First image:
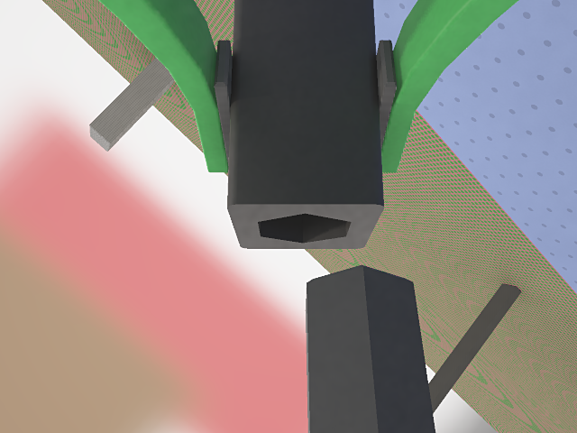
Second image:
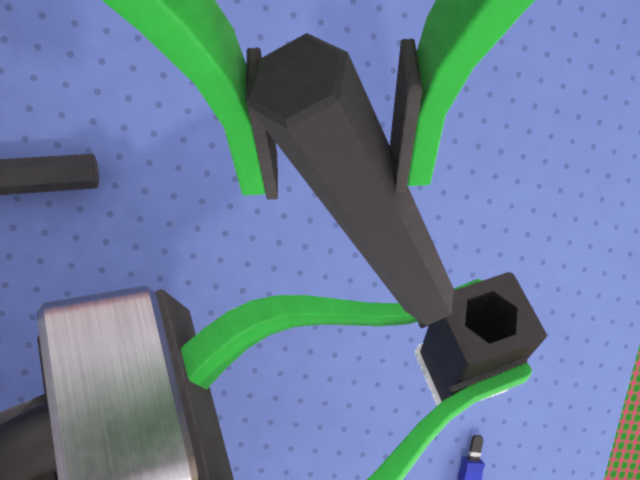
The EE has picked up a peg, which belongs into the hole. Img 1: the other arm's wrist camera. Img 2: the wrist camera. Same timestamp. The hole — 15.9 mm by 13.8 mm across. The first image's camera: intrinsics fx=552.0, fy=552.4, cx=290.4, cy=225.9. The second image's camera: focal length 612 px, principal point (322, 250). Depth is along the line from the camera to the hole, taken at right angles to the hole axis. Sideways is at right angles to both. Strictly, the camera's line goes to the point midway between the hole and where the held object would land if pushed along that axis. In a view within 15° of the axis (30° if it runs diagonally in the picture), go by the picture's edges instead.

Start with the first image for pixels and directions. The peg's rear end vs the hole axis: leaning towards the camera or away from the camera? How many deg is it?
18° towards
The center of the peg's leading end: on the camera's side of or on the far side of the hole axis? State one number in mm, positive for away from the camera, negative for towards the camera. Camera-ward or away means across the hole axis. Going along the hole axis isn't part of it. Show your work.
The first image: tip at (356, 291), hole at (303, 229)
The second image: tip at (429, 300), hole at (491, 316)
Let g be the gap along the axis, d the offset away from the first image's camera, and s the offset to the right in the first image
s ≈ 6.8 mm
In the first image it looks 7.2 mm out along the axis: 0.96 g + 0.28 d - 0.01 s = 7.2
In the second image it looks -4.1 mm out along the axis: 0.43 g + 0.75 d + 0.5 s = -4.1
Solving: g = 12.6 mm, d = -17.2 mm
=> -17.2
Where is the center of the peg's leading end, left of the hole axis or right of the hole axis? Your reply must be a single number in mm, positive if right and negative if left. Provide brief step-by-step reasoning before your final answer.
Tip at (356, 291), hole at (303, 229)
Gap along the axis ≈ 12.7 mm
Pushed straight in, it lands at (352, 188)
Its miss has a component of 49.3 px right
Scale that way ≈ 7.22 px/mm
Offset = 49.3 / 7.22 = 6.8 mm
=> +6.8
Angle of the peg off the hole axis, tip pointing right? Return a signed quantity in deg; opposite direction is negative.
-1
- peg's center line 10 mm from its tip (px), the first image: (363, 374)
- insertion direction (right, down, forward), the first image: [0.00, -0.96, 0.29]
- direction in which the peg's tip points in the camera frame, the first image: [0.00, -0.82, 0.57]
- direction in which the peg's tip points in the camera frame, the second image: [0.32, 0.35, 0.88]
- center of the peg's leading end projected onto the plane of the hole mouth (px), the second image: (424, 318)
